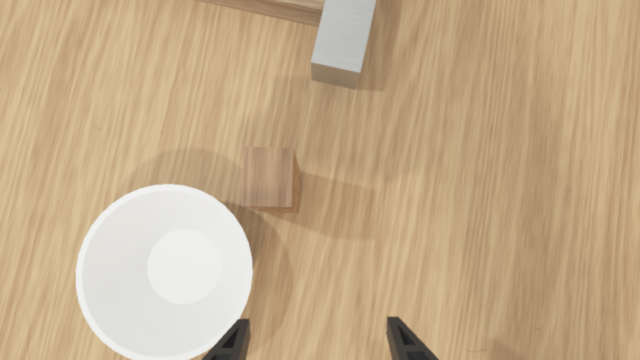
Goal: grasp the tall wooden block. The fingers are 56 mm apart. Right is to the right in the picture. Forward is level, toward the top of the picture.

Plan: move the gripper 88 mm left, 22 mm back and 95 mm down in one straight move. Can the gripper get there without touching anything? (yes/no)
no

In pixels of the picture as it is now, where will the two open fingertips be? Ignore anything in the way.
(134, 327) and (223, 326)

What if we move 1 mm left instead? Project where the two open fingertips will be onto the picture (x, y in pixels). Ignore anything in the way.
(248, 326) and (385, 324)

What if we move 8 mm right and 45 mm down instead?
(280, 306) and (387, 304)

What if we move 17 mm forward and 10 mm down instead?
(254, 282) and (381, 280)

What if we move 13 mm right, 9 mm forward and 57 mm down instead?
(290, 284) and (392, 283)

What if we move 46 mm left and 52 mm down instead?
(179, 304) and (283, 302)

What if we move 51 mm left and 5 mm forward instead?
(125, 314) and (262, 312)

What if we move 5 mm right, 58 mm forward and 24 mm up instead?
(257, 180) and (408, 178)

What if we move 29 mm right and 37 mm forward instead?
(320, 235) and (453, 234)
